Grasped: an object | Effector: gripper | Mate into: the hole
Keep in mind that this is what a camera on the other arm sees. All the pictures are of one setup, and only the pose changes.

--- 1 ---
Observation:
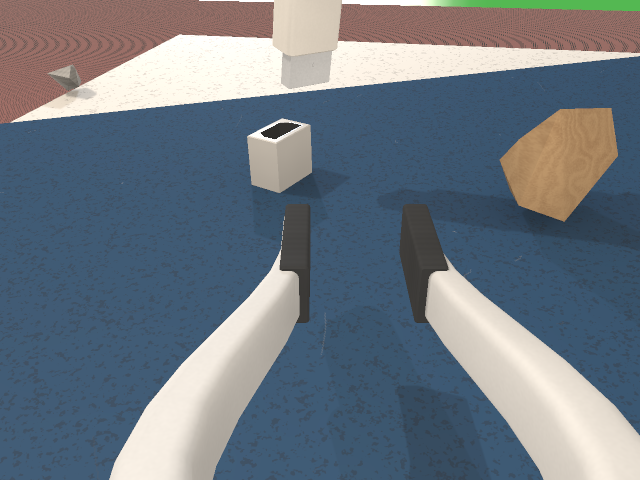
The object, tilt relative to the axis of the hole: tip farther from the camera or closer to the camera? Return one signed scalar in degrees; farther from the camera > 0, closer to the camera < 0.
5

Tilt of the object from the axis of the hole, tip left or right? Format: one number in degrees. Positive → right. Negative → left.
-6

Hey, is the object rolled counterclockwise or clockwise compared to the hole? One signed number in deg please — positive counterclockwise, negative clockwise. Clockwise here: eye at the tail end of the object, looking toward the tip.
-22

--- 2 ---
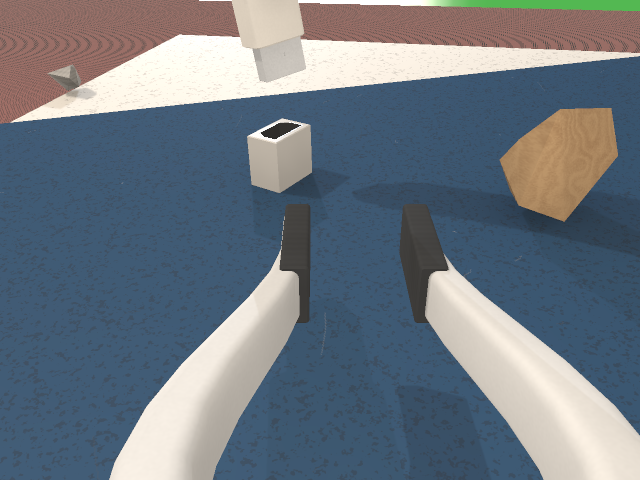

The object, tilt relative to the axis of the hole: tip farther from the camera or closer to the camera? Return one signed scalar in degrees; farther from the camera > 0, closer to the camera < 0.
-3

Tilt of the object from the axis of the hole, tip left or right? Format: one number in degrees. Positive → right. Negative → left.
9

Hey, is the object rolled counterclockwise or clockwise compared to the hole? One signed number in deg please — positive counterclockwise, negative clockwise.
-21
